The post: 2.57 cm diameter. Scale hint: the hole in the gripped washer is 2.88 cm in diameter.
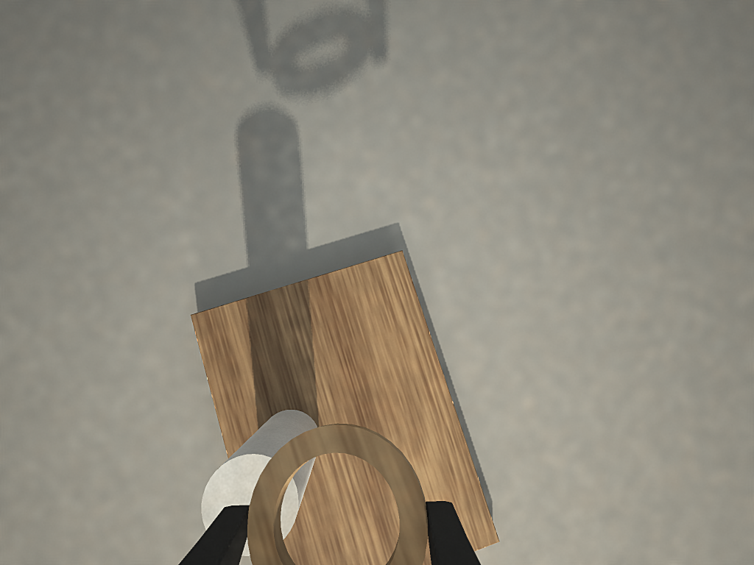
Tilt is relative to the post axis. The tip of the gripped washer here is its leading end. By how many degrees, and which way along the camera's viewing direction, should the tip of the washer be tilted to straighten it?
5° toward the camera
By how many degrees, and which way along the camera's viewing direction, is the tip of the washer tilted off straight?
5° away from the camera
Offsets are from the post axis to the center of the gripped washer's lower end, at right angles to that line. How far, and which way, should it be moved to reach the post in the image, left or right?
22.1 mm left
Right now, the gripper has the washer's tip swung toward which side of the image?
Right
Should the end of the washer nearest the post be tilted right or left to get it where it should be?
left
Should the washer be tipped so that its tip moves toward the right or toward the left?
Its tip should move toward the left.
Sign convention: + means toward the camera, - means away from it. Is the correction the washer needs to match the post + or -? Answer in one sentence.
The correction is -.
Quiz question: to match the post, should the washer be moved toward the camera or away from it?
Away from it
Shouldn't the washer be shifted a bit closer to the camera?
No
